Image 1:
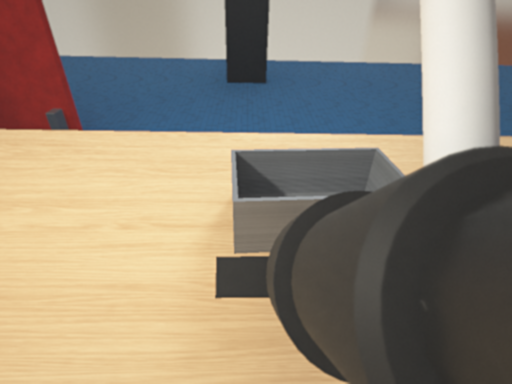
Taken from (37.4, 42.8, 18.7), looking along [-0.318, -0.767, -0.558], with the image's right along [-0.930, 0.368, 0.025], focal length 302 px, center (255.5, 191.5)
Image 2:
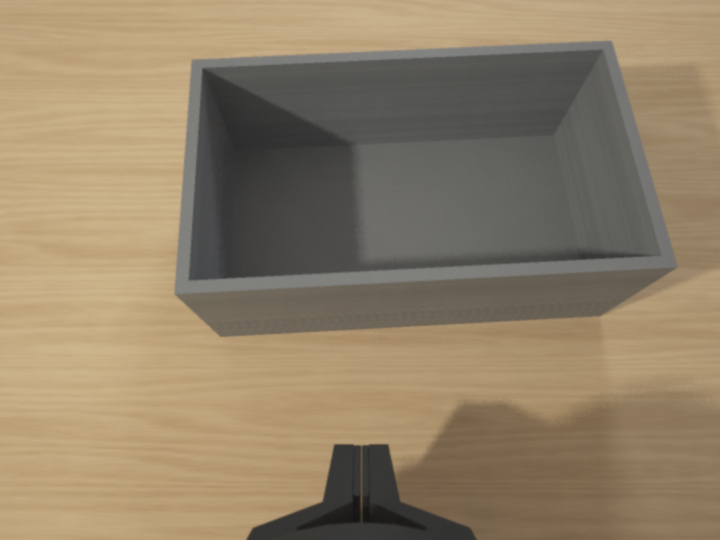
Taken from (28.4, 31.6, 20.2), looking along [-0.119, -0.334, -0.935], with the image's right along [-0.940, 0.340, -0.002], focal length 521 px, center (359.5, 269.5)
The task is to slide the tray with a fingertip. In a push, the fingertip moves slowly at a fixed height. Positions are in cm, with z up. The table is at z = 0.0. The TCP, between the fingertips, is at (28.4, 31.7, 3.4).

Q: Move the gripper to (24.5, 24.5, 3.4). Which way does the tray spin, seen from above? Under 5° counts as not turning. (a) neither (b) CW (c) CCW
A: a
